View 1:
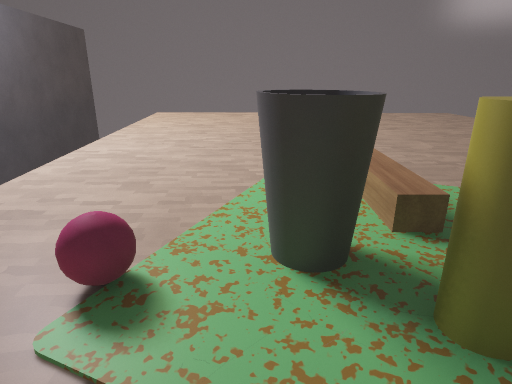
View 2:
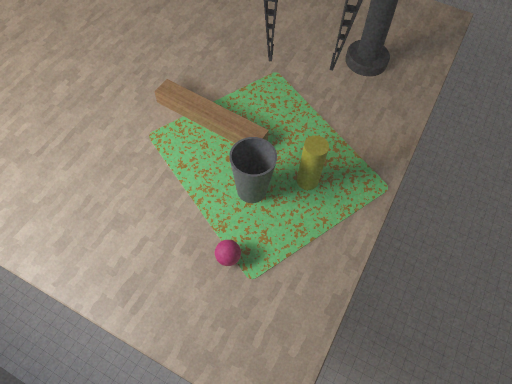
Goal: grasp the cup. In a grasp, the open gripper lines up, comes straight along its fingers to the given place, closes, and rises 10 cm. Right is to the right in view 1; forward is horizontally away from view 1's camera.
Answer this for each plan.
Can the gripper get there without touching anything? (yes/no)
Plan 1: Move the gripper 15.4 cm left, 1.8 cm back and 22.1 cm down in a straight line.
no
